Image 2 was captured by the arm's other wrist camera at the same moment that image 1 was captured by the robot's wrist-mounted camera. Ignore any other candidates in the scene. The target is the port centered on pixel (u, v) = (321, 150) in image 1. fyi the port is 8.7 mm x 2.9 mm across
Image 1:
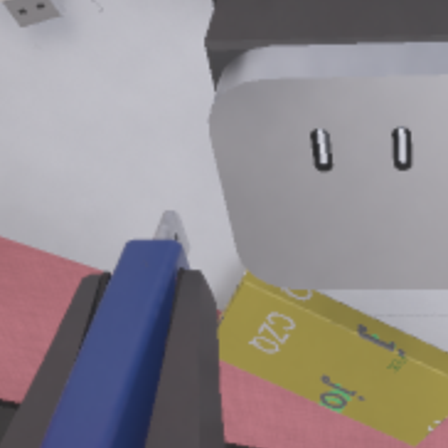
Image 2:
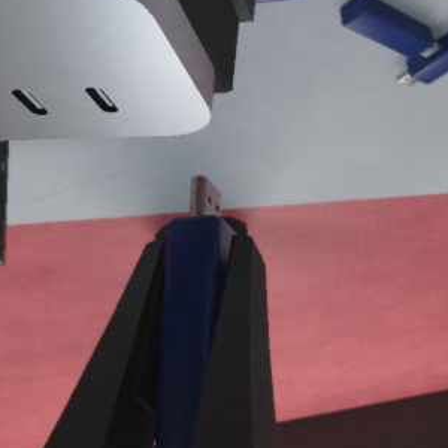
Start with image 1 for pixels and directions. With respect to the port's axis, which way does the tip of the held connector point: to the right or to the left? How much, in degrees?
Right, 4°
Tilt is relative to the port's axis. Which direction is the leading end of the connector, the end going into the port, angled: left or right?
right
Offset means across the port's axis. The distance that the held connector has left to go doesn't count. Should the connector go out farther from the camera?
No
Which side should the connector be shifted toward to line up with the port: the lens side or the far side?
the lens side
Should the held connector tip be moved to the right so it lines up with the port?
Yes
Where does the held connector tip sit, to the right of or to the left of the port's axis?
Left
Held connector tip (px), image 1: (177, 230)
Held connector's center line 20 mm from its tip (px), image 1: (134, 344)
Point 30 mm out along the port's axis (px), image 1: (302, 306)
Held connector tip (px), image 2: (206, 184)
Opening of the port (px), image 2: (102, 100)
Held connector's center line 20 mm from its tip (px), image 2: (201, 313)
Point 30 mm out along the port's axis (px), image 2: (70, 278)
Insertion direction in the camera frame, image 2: [0.00, -0.91, 0.41]
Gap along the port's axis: 15.8 mm
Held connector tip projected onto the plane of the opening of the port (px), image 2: (216, 94)
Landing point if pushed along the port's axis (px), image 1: (197, 155)
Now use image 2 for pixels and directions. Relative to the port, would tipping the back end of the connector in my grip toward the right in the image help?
No
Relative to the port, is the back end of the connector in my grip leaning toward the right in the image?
Yes
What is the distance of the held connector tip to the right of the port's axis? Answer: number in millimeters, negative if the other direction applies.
17.4
